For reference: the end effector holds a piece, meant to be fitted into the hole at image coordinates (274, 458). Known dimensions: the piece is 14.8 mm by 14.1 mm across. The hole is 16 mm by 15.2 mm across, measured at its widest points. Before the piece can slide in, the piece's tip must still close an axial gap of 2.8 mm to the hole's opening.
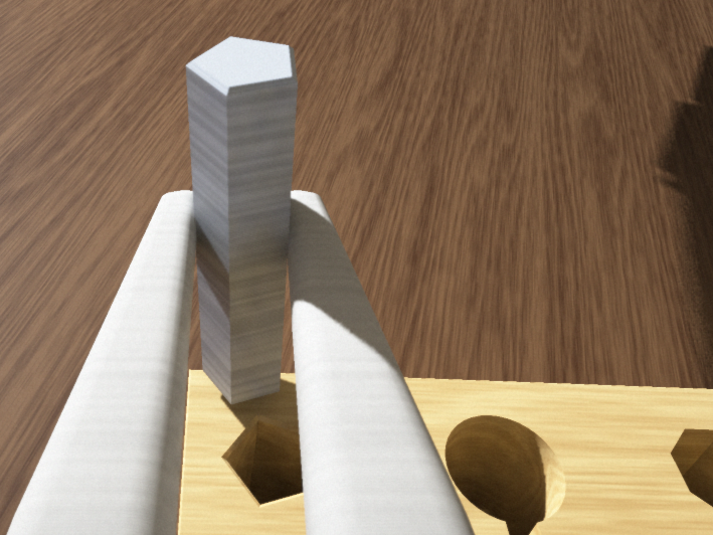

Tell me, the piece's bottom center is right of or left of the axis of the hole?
left
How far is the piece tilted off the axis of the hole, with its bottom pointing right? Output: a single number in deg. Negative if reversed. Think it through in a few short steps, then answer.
Bottom at (244, 372)
50 mm back along its center line: (245, 155)
If it were straight, that would be at (266, 156)
The difference has a component of 20.4 px left
At about 7.06 px/mm, that's 20.4 / 7.06 = 2.9 mm
Its top leans asin(2.9 / 50) = 3° that way, so its bottom points right
So: 3
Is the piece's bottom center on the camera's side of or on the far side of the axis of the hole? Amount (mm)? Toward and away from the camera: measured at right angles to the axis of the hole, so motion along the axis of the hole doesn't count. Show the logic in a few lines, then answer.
Bottom at (244, 372), hole at (274, 458)
Gap along the axis ≈ 2.8 mm
Pushed straight in, it lands at (243, 382)
Its miss has a component of 71.2 px away from the camera
Scale that way ≈ 4.78 px/mm
Offset = 71.2 / 4.78 = 14.9 mm
So: 14.9 mm to the far side
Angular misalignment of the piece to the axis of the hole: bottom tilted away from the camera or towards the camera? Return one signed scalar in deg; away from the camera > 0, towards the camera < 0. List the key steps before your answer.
If it were straight, the piece would be seen about 37° from end-on
It's seen about 37° from end-on
Its top leans 37 - 37 = 0°
So: 0
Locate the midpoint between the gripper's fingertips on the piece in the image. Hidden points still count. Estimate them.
(241, 203)
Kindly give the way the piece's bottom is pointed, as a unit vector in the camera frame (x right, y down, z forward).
[0.00, 0.76, 0.65]
